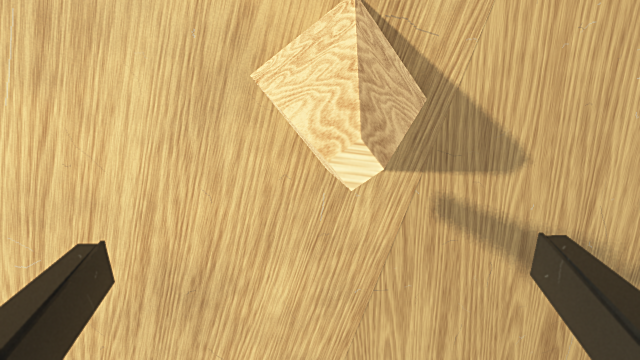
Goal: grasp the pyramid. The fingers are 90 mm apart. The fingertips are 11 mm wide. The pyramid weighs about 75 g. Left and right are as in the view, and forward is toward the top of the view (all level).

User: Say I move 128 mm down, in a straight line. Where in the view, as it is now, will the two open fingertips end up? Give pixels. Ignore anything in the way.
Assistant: (224, 106) and (414, 103)

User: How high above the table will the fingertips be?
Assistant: -6 mm

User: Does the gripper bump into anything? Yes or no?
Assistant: Yes

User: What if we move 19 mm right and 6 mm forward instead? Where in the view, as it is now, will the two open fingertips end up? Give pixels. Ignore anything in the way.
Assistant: (197, 238) and (631, 230)

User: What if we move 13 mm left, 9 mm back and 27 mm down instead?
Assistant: (110, 232) and (438, 226)

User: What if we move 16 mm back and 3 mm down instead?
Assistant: (128, 313) and (514, 306)

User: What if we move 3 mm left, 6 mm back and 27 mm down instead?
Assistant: (143, 221) and (473, 215)

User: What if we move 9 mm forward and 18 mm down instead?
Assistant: (135, 188) and (507, 181)

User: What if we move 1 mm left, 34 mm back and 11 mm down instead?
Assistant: (149, 346) and (488, 340)
